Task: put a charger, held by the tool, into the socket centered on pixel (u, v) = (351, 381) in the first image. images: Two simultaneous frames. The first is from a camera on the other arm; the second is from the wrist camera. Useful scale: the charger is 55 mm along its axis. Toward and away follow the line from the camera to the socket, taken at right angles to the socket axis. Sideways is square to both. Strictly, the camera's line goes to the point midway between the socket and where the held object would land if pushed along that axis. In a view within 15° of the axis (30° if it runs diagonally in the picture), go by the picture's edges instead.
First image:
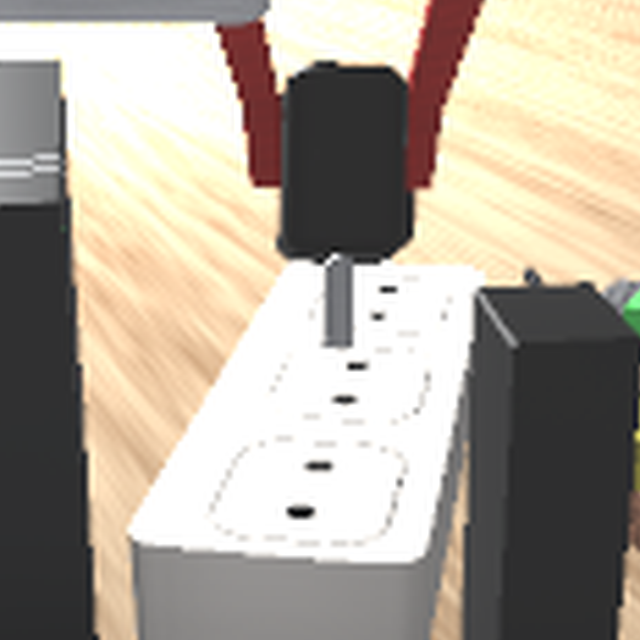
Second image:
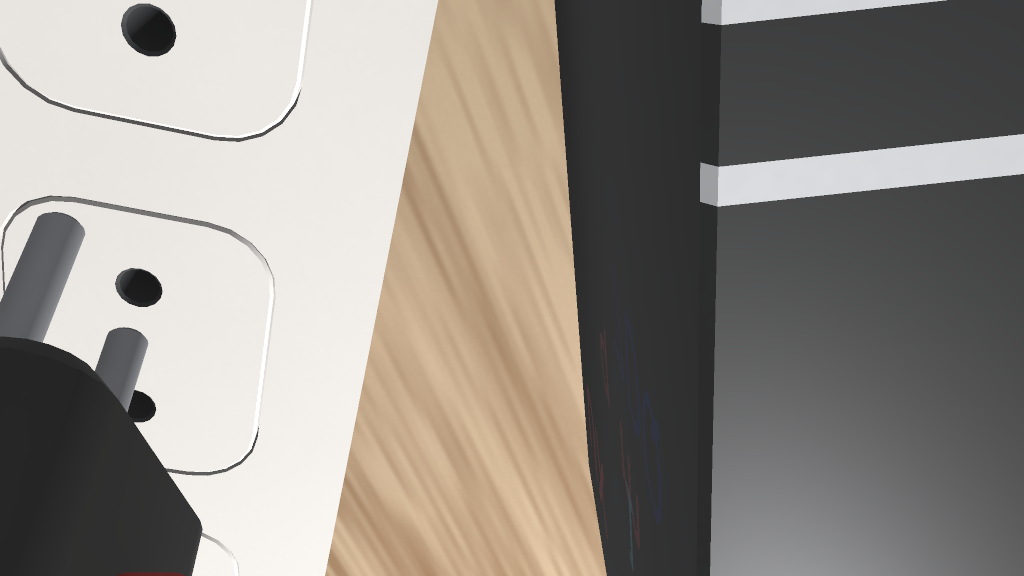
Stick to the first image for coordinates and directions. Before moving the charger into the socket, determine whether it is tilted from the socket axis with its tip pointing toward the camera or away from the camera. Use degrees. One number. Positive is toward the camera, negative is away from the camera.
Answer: 22
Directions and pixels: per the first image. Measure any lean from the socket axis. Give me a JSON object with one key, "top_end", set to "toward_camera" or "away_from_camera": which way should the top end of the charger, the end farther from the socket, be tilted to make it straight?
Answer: {"top_end": "toward_camera"}
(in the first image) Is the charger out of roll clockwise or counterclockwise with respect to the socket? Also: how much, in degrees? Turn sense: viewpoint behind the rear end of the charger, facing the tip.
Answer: 14° counterclockwise
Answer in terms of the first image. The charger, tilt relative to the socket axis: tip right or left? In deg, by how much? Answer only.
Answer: 1° left
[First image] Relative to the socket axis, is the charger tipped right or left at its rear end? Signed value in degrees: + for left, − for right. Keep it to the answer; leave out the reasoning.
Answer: -1
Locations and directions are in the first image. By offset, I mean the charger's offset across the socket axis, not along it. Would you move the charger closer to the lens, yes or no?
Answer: No
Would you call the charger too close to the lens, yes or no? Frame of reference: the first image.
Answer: Yes
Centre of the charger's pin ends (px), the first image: (336, 348)
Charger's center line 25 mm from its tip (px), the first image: (339, 224)
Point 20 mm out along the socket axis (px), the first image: (351, 294)
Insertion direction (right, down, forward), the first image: [0.01, 0.94, 0.34]
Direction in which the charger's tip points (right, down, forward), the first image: [-0.02, 1.00, -0.03]
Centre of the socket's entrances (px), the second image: (136, 349)
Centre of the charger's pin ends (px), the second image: (98, 284)
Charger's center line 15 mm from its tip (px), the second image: (51, 411)
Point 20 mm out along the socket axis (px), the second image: (79, 454)
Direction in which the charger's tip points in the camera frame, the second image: [0.02, -0.80, 0.60]
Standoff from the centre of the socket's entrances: 15.3 mm
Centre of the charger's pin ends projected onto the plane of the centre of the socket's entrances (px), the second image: (143, 217)
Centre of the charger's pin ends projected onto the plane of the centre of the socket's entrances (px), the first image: (336, 418)
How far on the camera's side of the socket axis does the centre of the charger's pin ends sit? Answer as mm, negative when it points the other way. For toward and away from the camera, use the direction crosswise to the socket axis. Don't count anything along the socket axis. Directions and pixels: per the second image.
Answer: 18.2
